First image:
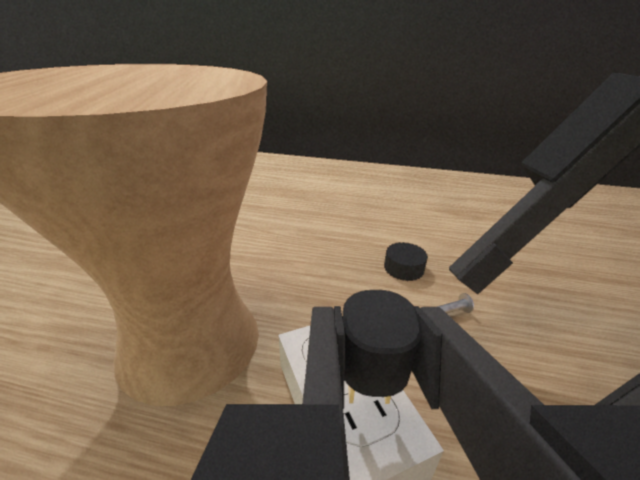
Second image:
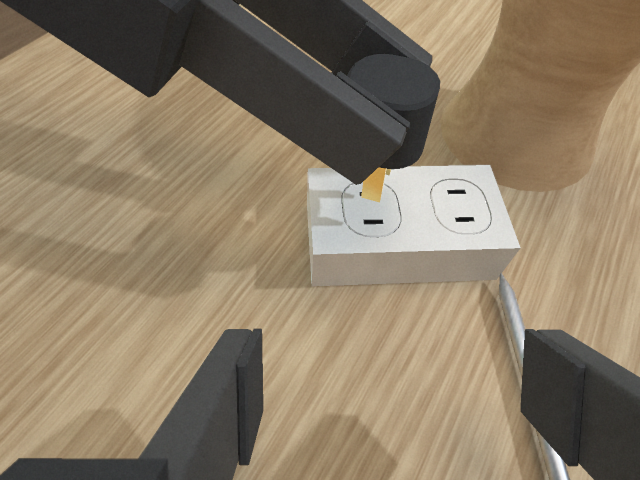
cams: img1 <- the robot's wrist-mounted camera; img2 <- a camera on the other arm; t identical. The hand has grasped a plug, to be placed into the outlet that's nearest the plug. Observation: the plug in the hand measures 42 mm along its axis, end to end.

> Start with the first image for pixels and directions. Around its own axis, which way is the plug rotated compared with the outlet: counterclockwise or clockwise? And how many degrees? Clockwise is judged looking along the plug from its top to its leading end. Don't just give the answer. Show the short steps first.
Across its leading end, its midline runs from (348, 395) to (387, 396)
Matched to the outlet, that would run from (350, 402) to (385, 388)
So it's rolled about 23° clockwise
So: Clockwise, 23 deg
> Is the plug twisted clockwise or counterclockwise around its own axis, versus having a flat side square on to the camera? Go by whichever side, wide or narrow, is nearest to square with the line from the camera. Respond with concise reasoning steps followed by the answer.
Across its leading end, its midline runs from (348, 395) to (387, 396)
Square to the camera, that would run from (348, 390) to (388, 400)
So it's rolled about 15° counterclockwise
So: Counterclockwise
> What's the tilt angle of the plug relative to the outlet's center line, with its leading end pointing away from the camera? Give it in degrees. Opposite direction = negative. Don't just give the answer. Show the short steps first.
If it were straight, the plug would be seen about 33° from end-on
It's seen about 31° from end-on
Its top leans 33 - 31 = 2° toward the camera, so its leading end points away from the camera
So: +2
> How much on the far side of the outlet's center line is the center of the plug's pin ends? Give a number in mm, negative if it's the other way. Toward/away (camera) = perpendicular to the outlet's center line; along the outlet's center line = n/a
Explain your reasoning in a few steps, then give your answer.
The first image: leading end at (368, 395), outlet at (365, 414)
The second image: leading end at (376, 185), outlet at (371, 207)
Let g be the gap along the axis, d the offset away from the first image's camera, and s the offset to the right in the first image
s ≈ -0.2 mm
In the first image it looks 6.1 mm out along the axis: 0.51 g + 0.86 d = 6.1
In the second image it looks 7.6 mm out along the axis: 0.63 g - 0.28 d - 0.72 s = 7.6
Solving: g = 11.9 mm, d = 0.1 mm
So: +0.1
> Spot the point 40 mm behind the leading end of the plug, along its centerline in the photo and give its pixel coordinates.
(380, 319)
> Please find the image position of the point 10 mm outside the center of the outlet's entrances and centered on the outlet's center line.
(368, 398)
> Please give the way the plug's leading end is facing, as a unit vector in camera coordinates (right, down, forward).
[-0.01, 0.82, 0.57]
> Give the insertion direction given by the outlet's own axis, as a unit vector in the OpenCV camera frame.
[-0.02, 0.84, 0.54]
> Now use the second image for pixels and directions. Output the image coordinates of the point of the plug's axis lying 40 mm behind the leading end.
(392, 83)
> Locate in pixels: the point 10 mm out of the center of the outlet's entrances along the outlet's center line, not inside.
(374, 189)
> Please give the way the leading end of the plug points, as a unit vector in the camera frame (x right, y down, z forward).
[-0.01, 0.58, 0.82]
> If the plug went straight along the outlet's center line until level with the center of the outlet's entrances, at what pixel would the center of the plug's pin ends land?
(371, 207)
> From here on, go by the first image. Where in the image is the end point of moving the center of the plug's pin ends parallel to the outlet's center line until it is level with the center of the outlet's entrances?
(365, 414)
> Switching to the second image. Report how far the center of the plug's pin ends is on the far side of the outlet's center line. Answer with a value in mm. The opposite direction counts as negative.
+0.1
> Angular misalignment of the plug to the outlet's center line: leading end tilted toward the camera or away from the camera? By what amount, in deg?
Toward, 1 deg
